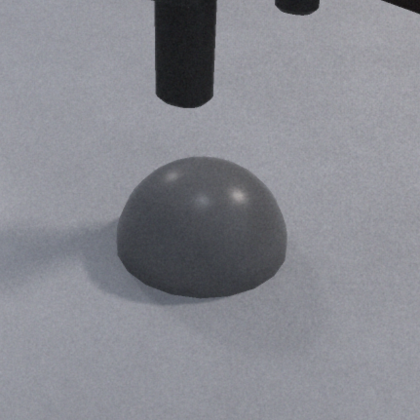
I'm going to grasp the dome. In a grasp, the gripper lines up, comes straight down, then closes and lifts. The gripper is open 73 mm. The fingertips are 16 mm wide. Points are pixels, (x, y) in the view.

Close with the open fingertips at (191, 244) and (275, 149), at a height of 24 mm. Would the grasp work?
No.
